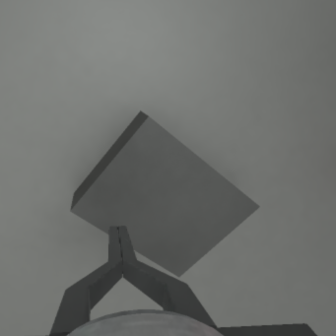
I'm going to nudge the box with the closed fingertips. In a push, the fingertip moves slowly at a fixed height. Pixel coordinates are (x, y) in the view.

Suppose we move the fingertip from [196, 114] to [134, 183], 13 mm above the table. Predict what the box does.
It slides, and turns counterclockwise by about 30° (seen from above).
